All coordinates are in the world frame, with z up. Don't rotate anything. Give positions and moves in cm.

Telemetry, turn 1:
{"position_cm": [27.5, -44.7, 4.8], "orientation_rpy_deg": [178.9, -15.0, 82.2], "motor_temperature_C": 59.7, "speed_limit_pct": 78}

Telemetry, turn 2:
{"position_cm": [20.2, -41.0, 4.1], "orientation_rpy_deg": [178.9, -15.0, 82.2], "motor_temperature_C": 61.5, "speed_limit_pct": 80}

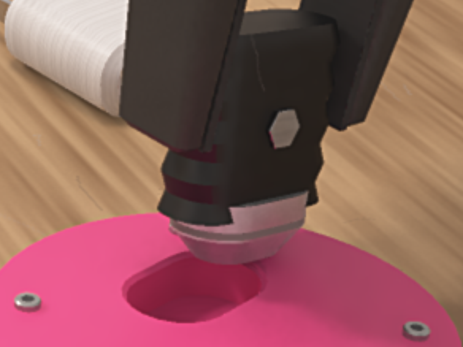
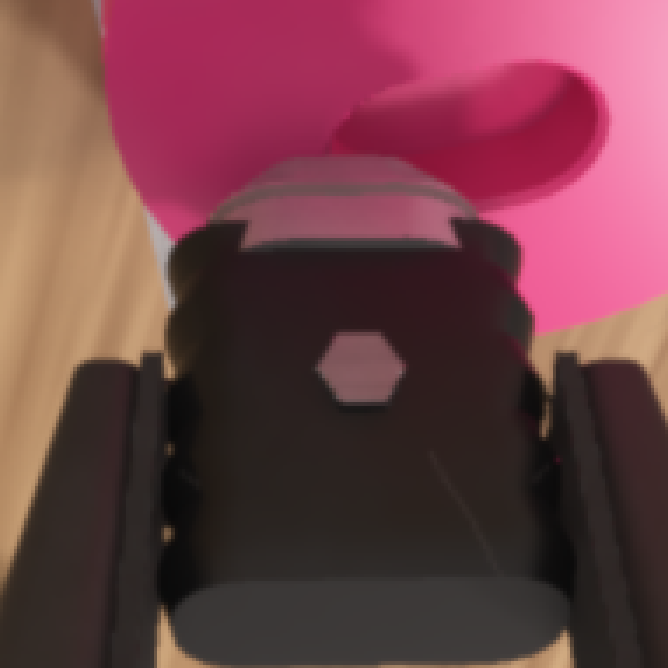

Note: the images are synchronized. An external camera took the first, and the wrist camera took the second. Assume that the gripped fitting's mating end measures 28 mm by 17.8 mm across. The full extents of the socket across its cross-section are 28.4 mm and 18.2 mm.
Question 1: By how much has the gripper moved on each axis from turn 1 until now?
[-7.3, 3.7, -0.7]
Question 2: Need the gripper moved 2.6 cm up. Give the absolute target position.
[20.2, -41.0, 6.7]
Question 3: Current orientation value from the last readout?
[178.9, -15.0, 82.2]
